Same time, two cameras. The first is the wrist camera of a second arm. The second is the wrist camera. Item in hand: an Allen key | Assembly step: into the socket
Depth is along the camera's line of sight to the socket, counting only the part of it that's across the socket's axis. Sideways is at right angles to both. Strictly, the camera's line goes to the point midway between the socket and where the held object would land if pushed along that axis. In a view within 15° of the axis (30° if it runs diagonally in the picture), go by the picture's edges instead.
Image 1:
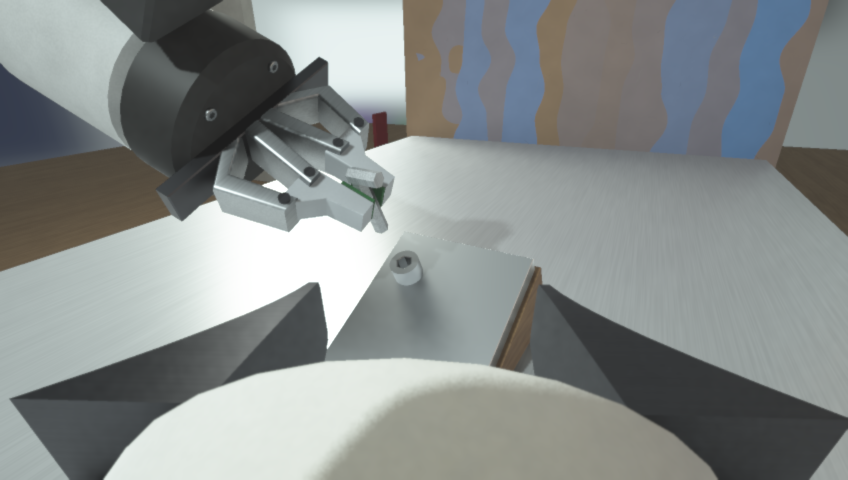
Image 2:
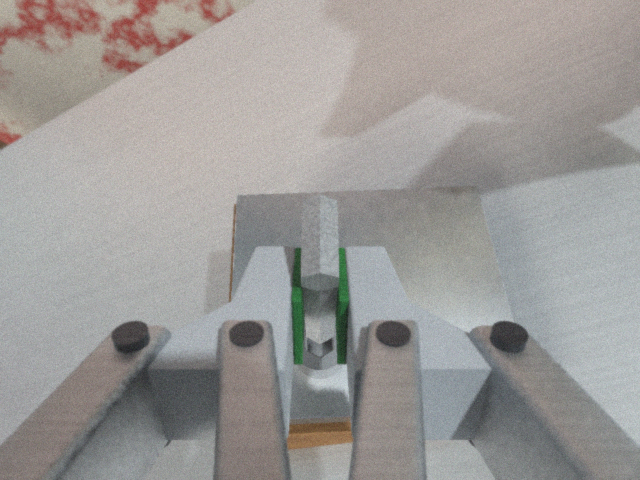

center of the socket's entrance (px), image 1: (403, 262)
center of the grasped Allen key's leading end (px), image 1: (382, 229)
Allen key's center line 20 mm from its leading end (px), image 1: (366, 196)
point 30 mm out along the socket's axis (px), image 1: (384, 218)
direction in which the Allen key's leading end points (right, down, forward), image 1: [0.25, 0.66, 0.71]
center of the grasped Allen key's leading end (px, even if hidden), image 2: (319, 329)
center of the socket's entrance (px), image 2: (319, 342)
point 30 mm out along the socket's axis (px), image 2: (319, 295)
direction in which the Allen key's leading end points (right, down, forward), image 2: [0.00, 0.50, 0.86]
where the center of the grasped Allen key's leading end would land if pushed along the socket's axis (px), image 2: (319, 358)
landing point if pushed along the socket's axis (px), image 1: (396, 259)

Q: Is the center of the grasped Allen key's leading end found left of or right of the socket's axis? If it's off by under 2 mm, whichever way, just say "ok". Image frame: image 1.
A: left

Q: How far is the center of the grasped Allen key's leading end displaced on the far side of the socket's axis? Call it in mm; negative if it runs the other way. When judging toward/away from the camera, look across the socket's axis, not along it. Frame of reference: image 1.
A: 3.4

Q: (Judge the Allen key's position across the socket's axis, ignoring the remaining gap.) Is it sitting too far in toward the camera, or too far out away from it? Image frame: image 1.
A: Too far out away from it

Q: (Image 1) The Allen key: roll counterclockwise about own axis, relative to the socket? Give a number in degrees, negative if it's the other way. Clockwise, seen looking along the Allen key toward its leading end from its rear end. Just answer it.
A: -3

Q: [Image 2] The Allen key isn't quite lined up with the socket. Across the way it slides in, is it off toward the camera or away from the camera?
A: toward

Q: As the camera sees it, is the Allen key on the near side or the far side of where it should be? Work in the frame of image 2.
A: the near side
